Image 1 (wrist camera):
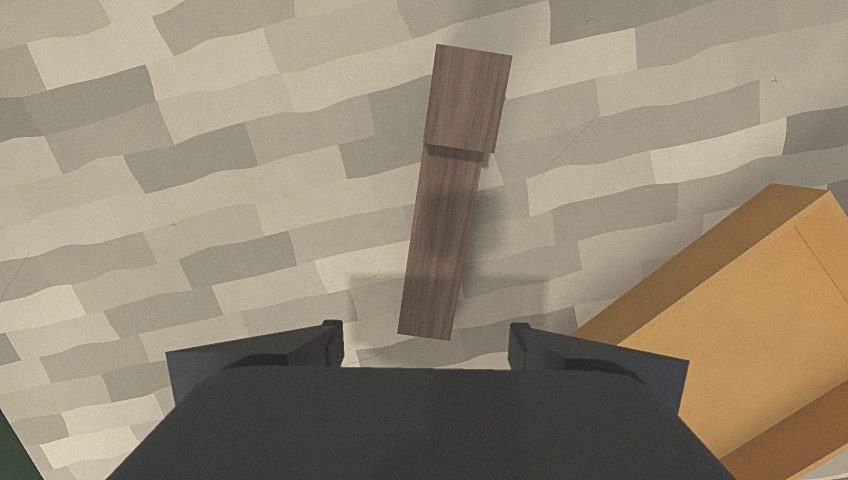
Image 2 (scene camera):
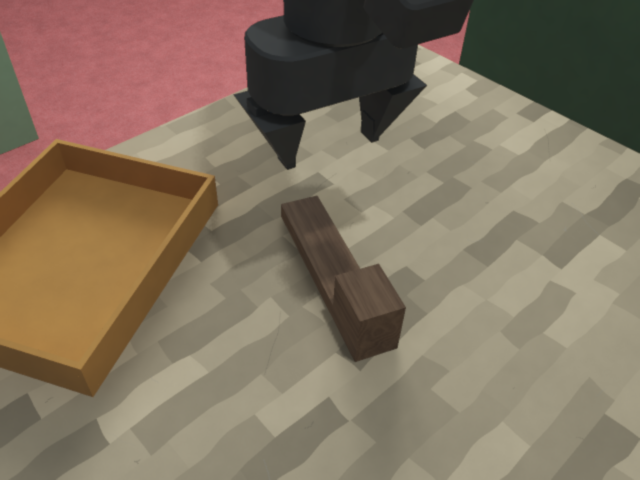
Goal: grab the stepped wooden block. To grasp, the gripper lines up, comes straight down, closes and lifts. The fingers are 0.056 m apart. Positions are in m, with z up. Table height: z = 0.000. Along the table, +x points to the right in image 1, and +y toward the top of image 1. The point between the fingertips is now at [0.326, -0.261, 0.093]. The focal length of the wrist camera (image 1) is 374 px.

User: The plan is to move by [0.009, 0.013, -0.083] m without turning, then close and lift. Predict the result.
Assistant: It's held firmly, and lifts cleanly.
